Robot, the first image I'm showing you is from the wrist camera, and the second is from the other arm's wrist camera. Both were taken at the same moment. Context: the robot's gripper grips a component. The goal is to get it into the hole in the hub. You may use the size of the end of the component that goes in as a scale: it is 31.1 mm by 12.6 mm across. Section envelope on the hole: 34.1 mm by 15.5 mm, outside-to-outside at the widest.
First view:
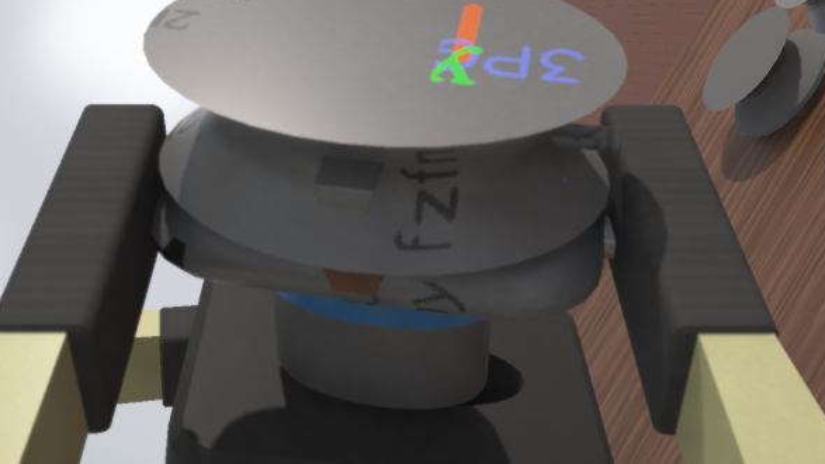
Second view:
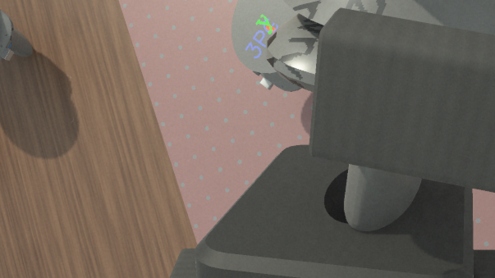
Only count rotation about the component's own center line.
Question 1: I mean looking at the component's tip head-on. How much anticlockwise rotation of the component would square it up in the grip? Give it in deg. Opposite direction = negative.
-11

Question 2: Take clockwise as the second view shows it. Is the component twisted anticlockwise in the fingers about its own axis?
No

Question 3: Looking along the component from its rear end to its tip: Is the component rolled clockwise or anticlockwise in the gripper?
Clockwise

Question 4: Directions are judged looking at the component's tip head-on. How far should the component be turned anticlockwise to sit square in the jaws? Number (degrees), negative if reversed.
-11
